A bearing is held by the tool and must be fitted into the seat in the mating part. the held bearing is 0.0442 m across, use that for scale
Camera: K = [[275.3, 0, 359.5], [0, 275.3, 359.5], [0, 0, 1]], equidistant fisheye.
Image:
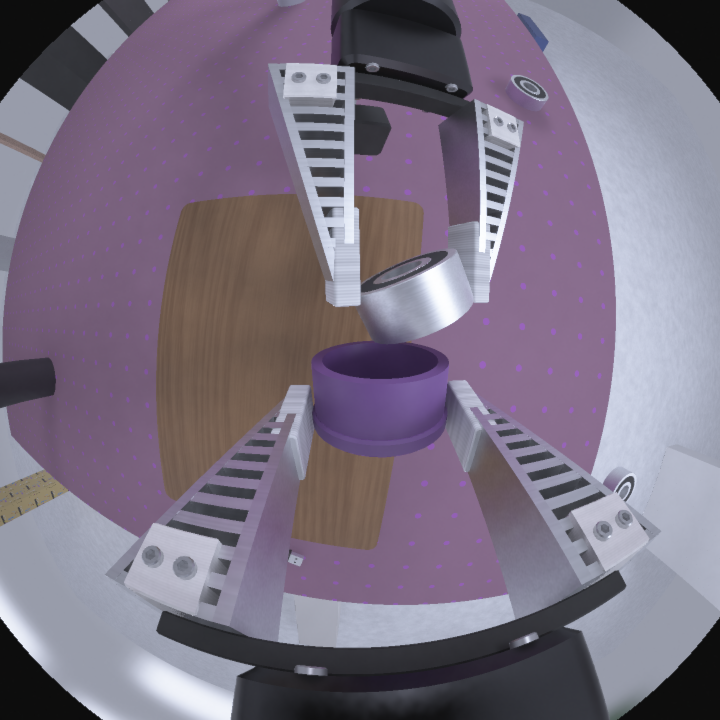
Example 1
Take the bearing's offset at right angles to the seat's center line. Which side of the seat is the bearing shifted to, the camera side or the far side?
The far side, 8.1 mm.

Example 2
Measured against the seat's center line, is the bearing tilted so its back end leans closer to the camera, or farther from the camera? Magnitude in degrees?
11 deg closer

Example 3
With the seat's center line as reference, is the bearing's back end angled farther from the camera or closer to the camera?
Closer

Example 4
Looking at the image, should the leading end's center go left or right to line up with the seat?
Left

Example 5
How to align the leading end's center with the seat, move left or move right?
Left

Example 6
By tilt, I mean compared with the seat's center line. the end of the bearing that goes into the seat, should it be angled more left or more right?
left

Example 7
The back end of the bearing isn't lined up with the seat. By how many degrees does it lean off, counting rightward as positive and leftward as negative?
-24°
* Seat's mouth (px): (380, 357)
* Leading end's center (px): (420, 313)
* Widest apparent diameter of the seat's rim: 116 px
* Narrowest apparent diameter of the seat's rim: 36 px
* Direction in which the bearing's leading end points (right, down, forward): [0.44, 0.81, 0.38]
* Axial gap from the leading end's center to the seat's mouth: 16.0 mm
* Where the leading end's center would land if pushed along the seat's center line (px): (419, 352)
